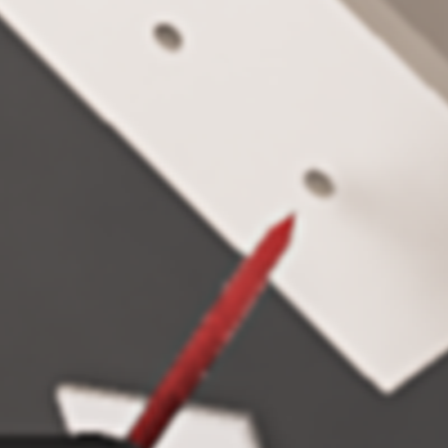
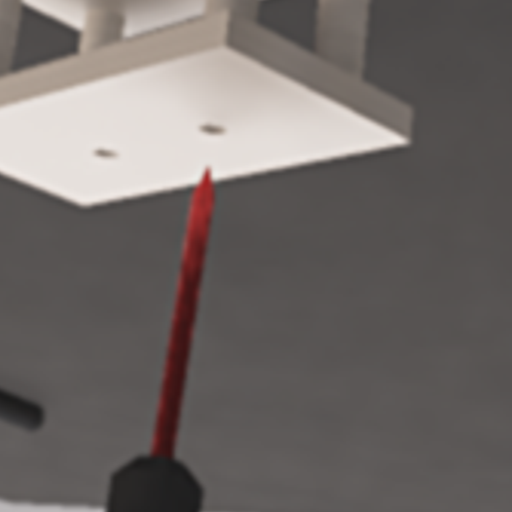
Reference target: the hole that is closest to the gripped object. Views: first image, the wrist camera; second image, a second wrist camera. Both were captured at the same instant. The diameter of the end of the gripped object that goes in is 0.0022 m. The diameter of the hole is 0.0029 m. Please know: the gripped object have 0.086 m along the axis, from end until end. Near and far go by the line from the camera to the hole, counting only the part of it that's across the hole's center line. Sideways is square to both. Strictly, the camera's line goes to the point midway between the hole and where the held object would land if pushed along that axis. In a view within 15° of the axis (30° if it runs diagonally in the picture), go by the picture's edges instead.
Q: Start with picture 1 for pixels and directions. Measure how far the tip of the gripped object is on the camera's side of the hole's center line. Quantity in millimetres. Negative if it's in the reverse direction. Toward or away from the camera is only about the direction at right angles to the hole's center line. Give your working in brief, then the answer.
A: Picture 1: tip at (295, 213), hole at (318, 184)
Picture 2: tip at (208, 166), hole at (212, 129)
Let g be the gap along the axis, d the offset away from picture 1's camera, and s the offset to the right in picture 1
s ≈ 0.0 mm
In picture 1 it looks 2.8 mm out along the axis: 0.71 g + 0.7 d = 2.8
In picture 2 it looks 0.1 mm across the axis (right is positive): 0.79 d + 0.61 s = 0.1
Solving: g = 3.8 mm, d = 0.1 mm
Final answer: -0.1
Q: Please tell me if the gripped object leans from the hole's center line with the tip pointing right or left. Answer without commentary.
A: left
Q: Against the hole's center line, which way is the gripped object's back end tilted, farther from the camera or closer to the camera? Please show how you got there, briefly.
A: If it were straight, the gripped object would be seen about 46° from end-on
It's seen about 41° from end-on
Its back end leans 46 - 41 = 5° closer to the camera, so its tip points farther from the camera
Final answer: closer
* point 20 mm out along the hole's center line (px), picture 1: (191, 336)
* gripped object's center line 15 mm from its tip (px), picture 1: (217, 327)
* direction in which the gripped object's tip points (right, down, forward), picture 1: [0.48, -0.44, 0.76]
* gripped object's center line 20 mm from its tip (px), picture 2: (178, 353)
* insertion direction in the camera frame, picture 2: [0.14, -0.94, 0.32]
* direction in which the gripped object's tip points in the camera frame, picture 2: [0.17, -0.89, 0.41]
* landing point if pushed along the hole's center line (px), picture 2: (213, 130)
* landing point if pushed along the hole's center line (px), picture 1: (318, 184)
